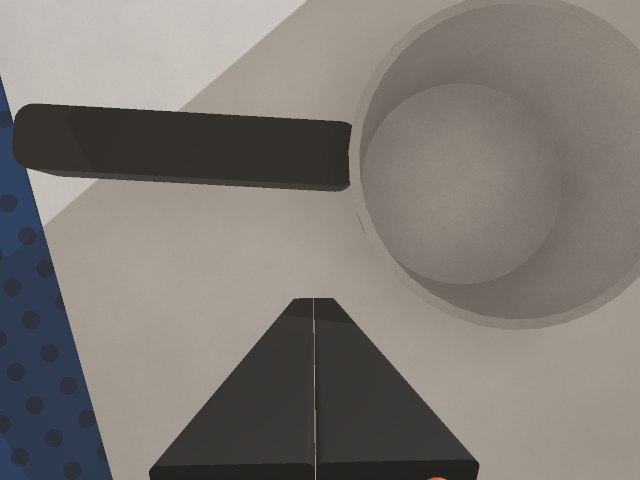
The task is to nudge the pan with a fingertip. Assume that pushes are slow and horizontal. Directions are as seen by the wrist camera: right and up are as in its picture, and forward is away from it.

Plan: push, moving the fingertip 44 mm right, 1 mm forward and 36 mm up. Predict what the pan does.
It slides along with almost no turn.
